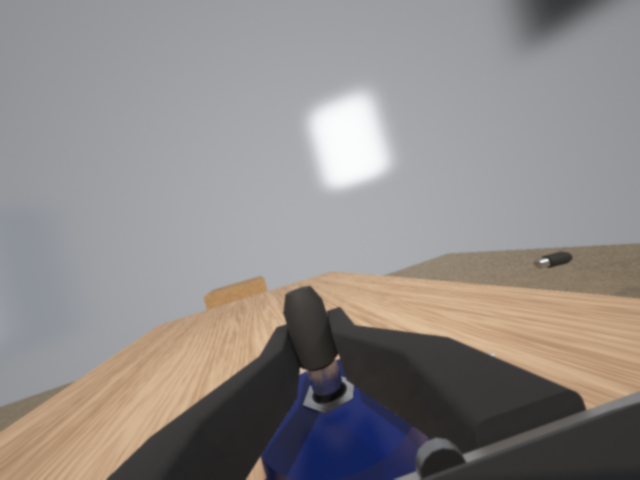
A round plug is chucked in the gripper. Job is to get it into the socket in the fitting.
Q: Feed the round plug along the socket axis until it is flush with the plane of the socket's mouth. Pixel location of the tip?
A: (330, 396)
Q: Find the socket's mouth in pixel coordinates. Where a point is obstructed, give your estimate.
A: (329, 391)
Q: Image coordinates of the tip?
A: (328, 388)
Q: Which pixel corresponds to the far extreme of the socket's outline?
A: (327, 383)
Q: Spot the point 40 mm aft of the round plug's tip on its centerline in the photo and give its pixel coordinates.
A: (300, 299)
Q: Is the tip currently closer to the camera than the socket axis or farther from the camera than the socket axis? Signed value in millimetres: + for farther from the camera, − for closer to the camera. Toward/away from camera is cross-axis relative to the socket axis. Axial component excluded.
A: -4
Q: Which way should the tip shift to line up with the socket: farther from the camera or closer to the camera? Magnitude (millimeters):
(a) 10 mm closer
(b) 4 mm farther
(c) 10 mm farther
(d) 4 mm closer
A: b
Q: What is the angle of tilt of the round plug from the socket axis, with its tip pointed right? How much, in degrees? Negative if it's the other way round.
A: 2
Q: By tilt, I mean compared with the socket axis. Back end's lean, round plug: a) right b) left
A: b
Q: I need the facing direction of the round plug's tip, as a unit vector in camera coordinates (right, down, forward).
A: [0.30, 0.95, -0.02]
